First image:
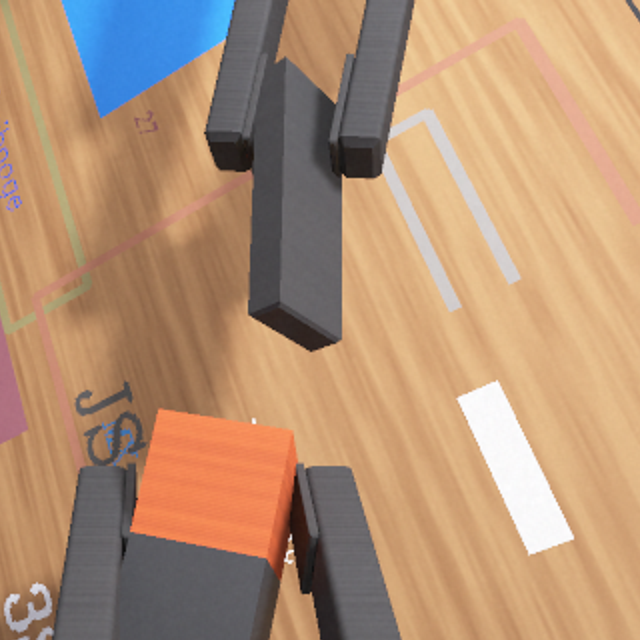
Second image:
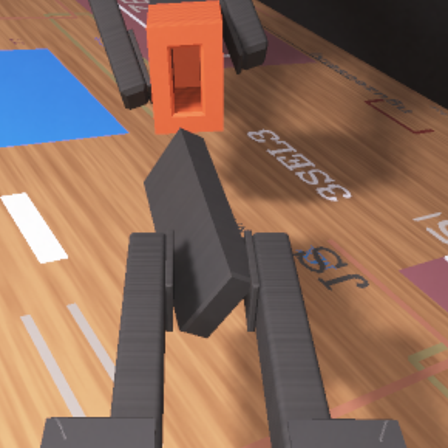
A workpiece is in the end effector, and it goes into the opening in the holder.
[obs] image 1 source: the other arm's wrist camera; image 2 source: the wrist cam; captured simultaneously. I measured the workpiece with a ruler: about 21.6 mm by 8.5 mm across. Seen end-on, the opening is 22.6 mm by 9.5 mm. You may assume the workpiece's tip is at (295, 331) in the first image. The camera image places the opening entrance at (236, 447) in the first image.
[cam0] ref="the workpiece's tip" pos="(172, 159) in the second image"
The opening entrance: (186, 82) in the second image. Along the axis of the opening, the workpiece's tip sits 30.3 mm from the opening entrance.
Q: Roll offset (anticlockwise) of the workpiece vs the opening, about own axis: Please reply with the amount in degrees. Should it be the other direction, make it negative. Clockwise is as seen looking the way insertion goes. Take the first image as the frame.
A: -35

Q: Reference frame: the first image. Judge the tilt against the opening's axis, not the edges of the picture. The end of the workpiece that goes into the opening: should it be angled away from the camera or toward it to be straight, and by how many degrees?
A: Away from the camera, 6°

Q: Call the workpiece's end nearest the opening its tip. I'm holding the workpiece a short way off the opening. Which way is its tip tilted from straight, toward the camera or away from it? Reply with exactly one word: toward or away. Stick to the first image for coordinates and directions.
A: toward

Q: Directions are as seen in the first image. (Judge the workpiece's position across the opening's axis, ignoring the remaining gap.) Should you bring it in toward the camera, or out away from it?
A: In toward the camera

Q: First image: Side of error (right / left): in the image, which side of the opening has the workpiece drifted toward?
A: Right

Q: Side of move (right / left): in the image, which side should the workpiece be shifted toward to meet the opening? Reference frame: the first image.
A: Left

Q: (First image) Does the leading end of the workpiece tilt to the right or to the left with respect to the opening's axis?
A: right

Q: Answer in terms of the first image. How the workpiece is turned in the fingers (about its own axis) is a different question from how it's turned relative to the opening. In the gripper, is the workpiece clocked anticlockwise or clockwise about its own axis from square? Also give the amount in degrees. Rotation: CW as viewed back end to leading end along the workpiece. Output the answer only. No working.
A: 32 degrees clockwise

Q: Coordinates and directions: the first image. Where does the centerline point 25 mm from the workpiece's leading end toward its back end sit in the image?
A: (297, 229)

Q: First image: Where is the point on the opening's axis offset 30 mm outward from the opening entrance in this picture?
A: (267, 306)

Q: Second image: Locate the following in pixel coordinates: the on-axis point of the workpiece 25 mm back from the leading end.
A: (188, 209)

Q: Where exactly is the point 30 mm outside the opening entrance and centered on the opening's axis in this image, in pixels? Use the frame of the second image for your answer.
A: (187, 124)

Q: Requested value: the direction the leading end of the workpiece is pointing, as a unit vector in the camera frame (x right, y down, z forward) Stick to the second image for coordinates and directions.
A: [-0.17, -0.68, 0.71]

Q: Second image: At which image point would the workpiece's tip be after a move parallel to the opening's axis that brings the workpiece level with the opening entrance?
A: (173, 113)

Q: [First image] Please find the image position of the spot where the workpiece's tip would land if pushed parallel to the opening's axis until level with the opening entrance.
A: (267, 466)

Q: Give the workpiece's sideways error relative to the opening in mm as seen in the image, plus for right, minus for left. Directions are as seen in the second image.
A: -4.7 mm

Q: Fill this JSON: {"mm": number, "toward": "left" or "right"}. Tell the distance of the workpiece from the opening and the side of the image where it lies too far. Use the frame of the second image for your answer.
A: {"mm": 4.7, "toward": "left"}
